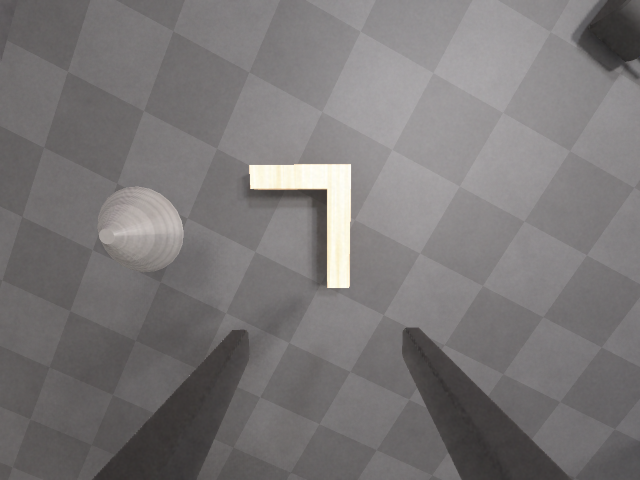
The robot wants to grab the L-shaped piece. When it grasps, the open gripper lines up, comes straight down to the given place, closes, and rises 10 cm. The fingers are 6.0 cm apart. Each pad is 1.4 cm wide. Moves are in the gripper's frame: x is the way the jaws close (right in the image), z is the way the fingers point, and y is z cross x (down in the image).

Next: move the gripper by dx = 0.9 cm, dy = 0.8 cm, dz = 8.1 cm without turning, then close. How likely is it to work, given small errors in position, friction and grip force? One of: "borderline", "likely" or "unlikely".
unlikely
